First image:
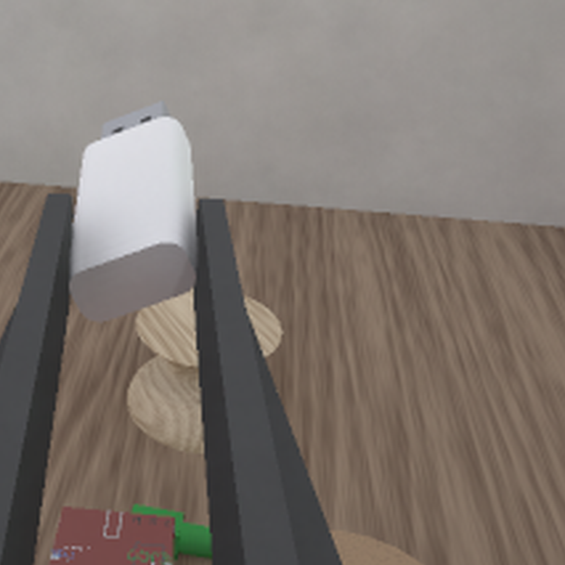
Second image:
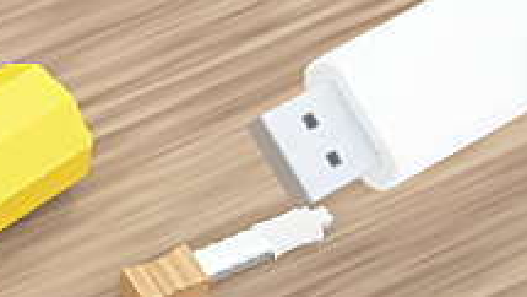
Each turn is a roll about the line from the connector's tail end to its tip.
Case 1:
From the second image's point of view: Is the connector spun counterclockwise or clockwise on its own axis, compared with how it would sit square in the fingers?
clockwise
